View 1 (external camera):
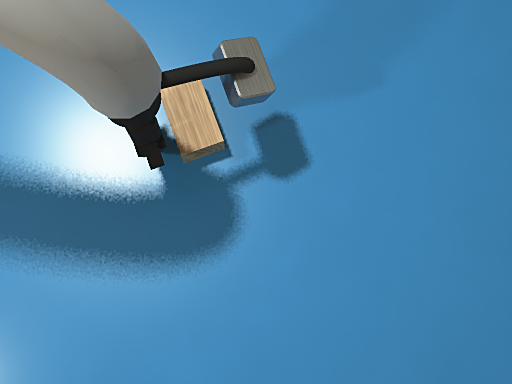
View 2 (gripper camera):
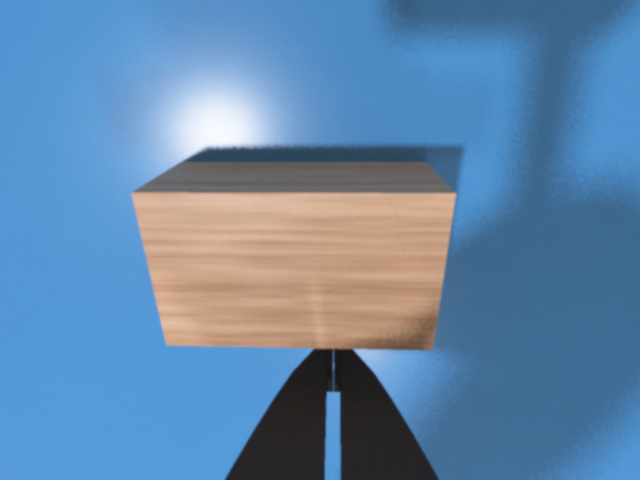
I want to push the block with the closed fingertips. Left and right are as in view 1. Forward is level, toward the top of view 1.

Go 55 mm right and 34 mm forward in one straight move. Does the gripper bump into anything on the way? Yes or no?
Yes
